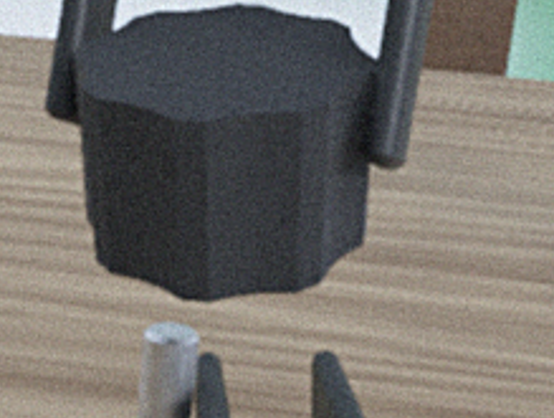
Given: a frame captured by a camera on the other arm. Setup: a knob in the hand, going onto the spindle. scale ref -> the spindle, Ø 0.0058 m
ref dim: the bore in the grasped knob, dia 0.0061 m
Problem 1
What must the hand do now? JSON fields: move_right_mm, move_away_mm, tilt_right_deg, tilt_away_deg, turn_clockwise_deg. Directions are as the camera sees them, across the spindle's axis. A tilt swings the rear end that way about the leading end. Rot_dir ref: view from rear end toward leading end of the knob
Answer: {"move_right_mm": -4.2, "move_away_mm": 4.9, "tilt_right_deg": 5, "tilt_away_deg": 16, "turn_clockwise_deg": 0}
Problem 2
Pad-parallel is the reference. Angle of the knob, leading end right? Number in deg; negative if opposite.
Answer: +1
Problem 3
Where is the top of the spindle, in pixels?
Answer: (171, 330)
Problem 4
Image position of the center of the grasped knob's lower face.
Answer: (223, 227)
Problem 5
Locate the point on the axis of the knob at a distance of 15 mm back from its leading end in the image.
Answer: (222, 85)
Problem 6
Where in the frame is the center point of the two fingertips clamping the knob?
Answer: (219, 144)
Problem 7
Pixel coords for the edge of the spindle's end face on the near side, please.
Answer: (170, 338)
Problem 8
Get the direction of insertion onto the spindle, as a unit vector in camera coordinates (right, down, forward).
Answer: [-0.07, 0.96, 0.27]
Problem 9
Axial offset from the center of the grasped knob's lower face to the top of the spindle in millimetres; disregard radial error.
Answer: 13 mm
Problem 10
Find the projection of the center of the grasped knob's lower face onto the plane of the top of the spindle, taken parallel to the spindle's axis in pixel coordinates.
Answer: (211, 350)
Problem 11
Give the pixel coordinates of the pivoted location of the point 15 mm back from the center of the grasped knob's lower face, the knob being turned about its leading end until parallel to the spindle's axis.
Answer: (238, 74)
